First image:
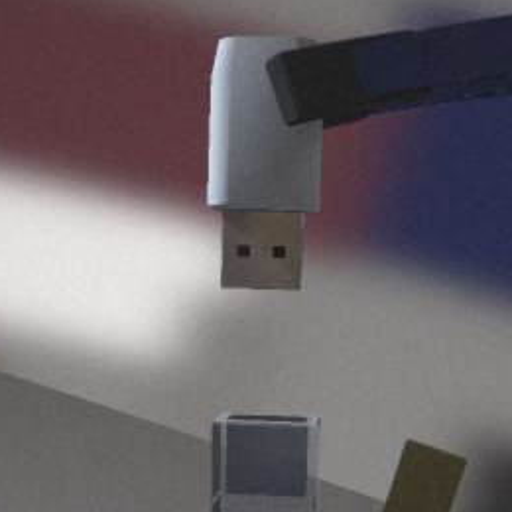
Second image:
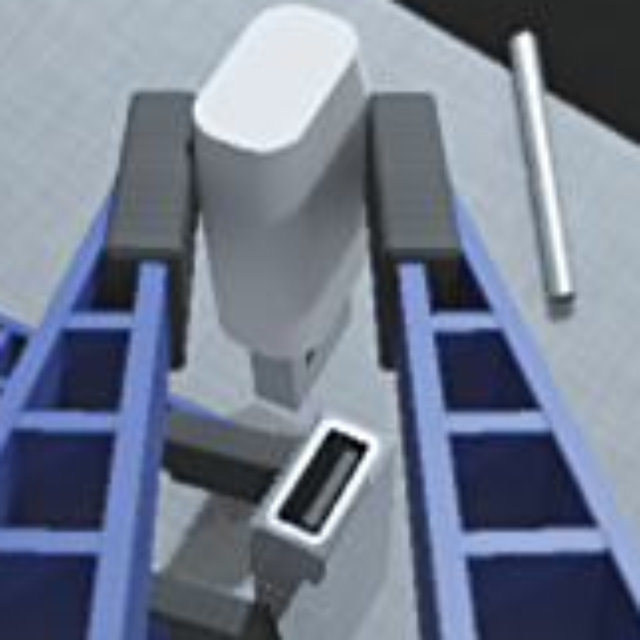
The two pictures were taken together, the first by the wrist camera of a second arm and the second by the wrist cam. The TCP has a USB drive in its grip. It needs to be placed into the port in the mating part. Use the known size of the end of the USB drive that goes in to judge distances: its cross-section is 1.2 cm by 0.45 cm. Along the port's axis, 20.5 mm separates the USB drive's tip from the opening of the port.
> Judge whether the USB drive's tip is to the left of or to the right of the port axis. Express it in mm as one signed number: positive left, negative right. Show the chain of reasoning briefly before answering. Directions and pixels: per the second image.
Leading end at [305, 357], port at [323, 480]
Gap along the axis ≈ 20.5 mm
Pushed straight in, it lands at [307, 463]
Its miss has a component of 16.1 px left
Scale that way ≈ 9.54 px/mm
Offset = 16.1 / 9.54 = 1.7 mm
Answer: 1.7
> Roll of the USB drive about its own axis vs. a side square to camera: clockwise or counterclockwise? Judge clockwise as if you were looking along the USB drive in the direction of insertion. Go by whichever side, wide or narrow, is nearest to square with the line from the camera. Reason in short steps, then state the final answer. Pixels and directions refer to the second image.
Across its leading end, its midline runs from [283, 348] to [326, 365]
Square to the camera, that would run from [281, 359] to [328, 354]
So it's rolled about 32° clockwise
Answer: Clockwise
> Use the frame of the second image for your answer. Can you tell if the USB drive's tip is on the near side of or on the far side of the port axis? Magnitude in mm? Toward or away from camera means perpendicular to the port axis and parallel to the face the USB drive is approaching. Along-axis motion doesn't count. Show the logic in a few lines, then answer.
The second image: leading end at [305, 357], port at [323, 480]
The first image: leading end at [261, 288], port at [267, 418]
Let g be the gap along the axis, d the offset away from the second image's camera, and s the offset to the right in the second image
s ≈ -1.7 mm
In the second image it looks 11.7 mm out along the axis: 0.48 g + 0.88 d + 0.01 s = 11.7
In the first image it looks 19.9 mm out along the axis: 0.99 g - 0.06 d + 0.15 s = 19.9
Solving: g = 20.5 mm, d = 2.1 mm
Answer: Far side, 2.1 mm
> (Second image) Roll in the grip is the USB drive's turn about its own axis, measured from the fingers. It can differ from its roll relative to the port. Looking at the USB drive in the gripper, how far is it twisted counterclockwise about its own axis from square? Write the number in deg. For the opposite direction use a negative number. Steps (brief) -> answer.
Across its leading end, its midline runs from [283, 348] to [326, 365]
Square in the fingers, that would run from [281, 358] to [328, 356]
So it's rolled about 27° clockwise
Answer: -27
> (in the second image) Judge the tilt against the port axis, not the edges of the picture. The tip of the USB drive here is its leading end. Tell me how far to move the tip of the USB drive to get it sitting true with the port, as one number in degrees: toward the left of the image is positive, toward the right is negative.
2°
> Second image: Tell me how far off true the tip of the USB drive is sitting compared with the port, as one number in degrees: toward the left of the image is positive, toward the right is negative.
-2°
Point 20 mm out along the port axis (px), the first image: [270, 292]
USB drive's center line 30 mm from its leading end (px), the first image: [267, 96]
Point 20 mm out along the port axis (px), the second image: [323, 379]
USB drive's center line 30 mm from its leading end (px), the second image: [284, 149]
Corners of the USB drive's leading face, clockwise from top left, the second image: [312, 302], [354, 317], [297, 415], [254, 397]
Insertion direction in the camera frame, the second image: [0.01, 0.71, 0.71]
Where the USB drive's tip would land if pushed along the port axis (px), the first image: [259, 420]
